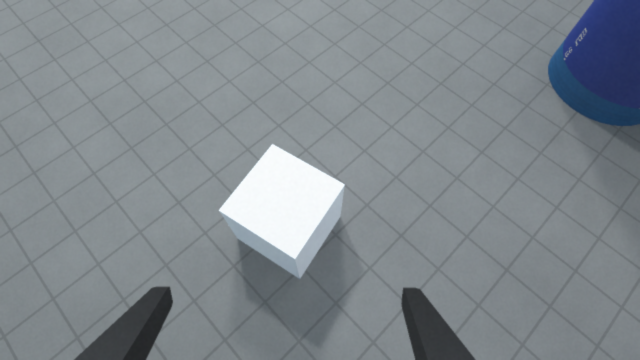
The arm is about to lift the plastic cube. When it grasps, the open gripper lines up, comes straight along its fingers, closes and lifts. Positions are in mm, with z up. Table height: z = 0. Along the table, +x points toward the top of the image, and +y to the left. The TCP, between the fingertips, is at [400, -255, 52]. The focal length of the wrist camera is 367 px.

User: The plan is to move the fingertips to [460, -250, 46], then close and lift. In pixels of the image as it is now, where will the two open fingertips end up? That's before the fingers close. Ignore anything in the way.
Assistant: [192, 135] and [370, 136]

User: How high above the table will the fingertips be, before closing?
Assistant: 46 mm

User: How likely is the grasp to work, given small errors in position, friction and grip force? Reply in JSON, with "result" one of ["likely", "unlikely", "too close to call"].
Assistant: {"result": "unlikely"}

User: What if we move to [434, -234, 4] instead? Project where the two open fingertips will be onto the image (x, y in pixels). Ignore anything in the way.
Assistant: [177, 236] and [327, 237]

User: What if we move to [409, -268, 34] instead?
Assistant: [231, 278] and [426, 279]

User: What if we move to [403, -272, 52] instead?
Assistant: [228, 285] and [457, 286]
